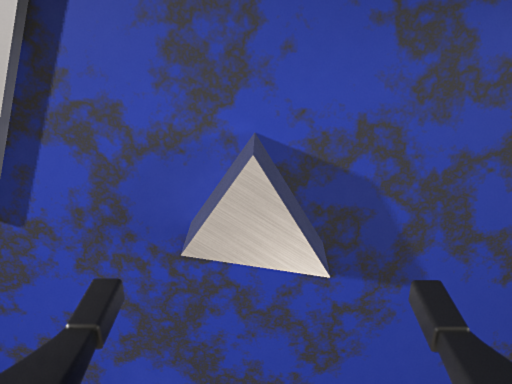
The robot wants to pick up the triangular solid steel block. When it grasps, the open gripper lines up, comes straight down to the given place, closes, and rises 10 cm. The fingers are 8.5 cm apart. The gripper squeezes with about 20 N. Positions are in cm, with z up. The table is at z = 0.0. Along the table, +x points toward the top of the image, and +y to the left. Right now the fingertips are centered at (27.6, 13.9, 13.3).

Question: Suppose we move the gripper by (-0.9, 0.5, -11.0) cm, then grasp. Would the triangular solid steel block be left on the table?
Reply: Yes.

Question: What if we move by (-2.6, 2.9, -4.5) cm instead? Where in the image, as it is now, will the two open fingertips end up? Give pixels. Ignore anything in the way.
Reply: (92, 275) and (298, 276)
